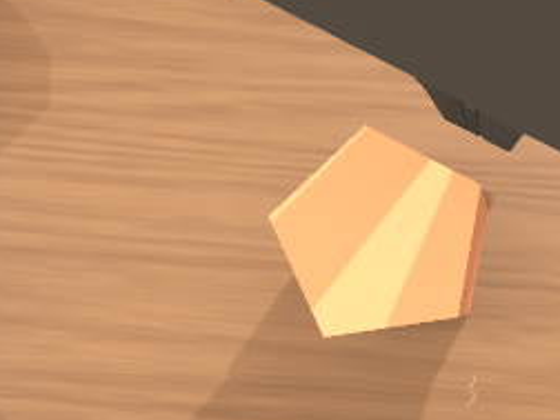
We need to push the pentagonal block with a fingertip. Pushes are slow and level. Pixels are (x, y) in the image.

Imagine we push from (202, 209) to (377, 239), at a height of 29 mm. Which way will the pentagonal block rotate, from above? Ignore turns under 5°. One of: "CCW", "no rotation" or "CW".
no rotation
